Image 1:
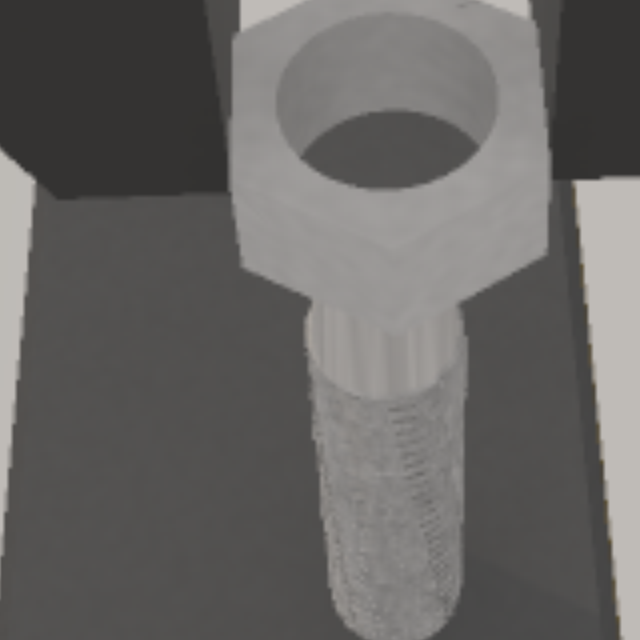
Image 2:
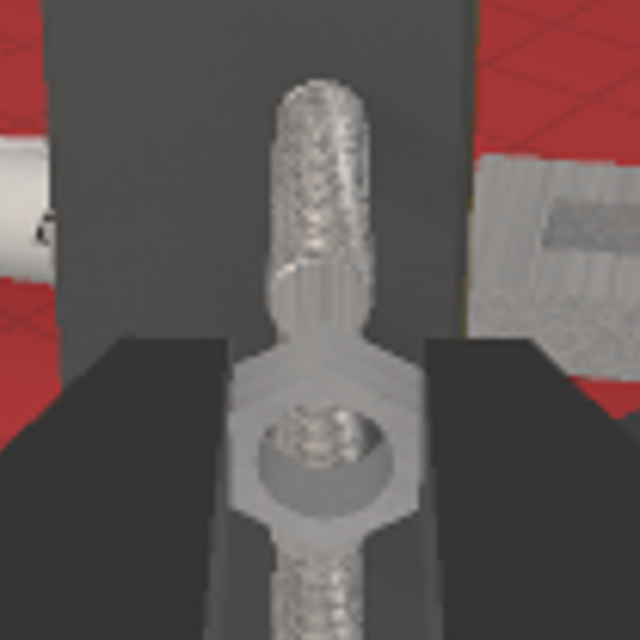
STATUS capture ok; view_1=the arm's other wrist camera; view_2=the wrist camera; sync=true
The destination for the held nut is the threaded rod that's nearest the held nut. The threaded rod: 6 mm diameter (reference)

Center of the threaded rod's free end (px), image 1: (385, 326)
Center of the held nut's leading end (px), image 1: (392, 194)
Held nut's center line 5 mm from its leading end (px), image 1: (387, 100)
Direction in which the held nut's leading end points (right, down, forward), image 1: [0.02, 0.66, 0.75]
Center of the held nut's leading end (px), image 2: (326, 410)
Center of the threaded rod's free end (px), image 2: (319, 303)
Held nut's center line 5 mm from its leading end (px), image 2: (325, 461)
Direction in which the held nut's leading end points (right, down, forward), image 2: [0.03, -0.31, 0.95]
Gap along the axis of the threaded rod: 9.9 mm
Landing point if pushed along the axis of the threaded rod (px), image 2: (327, 314)
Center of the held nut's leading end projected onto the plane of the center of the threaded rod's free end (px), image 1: (397, 343)
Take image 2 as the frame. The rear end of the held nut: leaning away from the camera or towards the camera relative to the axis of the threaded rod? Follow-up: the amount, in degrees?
Towards, 2 deg
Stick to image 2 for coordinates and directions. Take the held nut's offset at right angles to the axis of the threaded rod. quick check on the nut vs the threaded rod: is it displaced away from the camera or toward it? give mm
away from the camera, 0.7 mm
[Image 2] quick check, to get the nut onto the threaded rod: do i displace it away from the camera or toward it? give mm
toward the camera, 0.7 mm
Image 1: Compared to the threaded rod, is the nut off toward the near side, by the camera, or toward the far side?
Toward the near side, 0.7 mm.
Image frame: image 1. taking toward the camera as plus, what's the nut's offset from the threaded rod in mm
+0.7 mm
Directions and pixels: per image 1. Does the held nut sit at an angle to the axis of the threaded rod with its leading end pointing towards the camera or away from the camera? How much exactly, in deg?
Towards, 2 deg
